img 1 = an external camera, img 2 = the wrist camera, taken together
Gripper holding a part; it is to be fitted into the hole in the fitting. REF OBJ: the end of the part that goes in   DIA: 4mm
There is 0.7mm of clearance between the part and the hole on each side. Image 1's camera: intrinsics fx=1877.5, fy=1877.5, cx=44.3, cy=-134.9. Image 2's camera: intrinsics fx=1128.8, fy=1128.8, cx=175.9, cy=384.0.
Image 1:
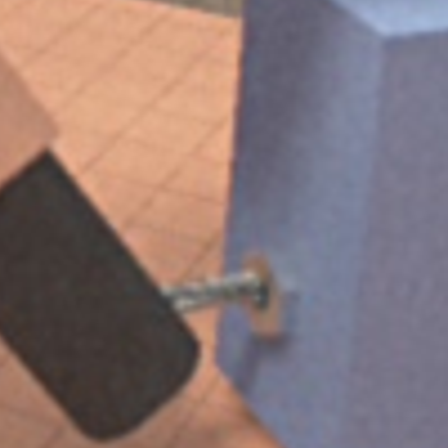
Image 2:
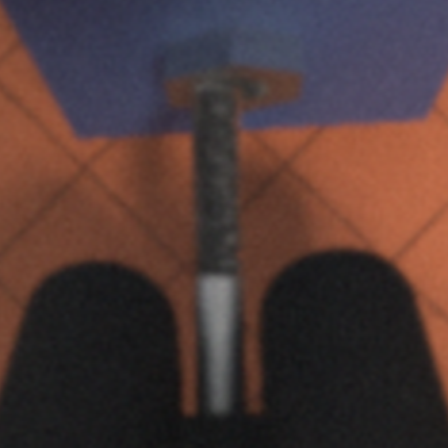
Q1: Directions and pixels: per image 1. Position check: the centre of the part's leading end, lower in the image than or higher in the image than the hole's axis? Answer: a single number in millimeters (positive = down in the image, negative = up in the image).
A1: -1.1

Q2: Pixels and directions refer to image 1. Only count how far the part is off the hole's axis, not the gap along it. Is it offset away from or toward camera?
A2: Away

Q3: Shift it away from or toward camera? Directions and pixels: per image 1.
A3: Toward
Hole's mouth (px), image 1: (259, 293)
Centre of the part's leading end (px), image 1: (252, 285)
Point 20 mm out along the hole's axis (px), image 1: (116, 318)
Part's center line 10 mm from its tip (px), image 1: (182, 297)
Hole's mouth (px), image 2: (234, 90)
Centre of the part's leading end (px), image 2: (215, 92)
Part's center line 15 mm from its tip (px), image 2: (218, 284)
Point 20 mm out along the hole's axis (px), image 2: (244, 346)
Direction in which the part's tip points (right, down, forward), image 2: [-0.02, -1.00, 0.07]
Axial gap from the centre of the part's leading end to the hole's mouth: 0.2 mm
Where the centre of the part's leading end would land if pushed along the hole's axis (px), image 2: (215, 90)
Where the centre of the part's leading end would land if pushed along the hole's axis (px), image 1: (253, 285)
